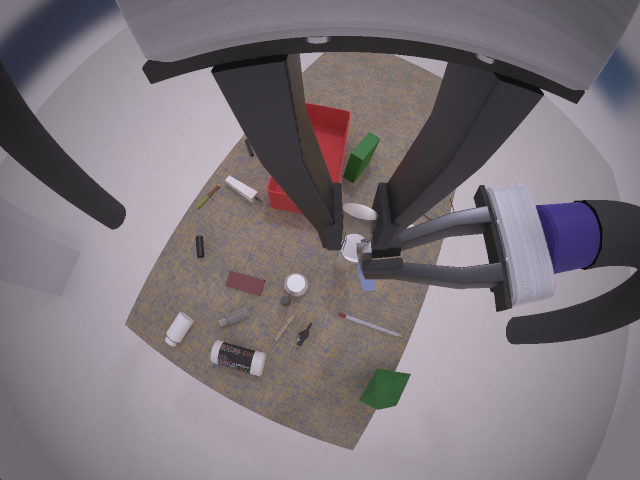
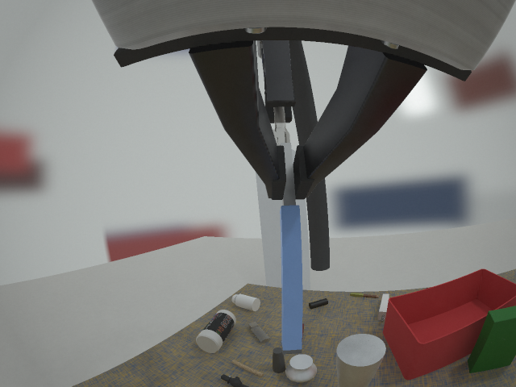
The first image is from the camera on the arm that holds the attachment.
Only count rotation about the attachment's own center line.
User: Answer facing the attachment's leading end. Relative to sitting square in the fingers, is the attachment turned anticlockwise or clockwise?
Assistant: anticlockwise
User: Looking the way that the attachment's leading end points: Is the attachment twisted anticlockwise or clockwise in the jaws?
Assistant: clockwise
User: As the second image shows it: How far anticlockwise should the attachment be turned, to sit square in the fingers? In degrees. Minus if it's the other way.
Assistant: -19.5
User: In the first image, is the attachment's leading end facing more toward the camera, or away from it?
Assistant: away
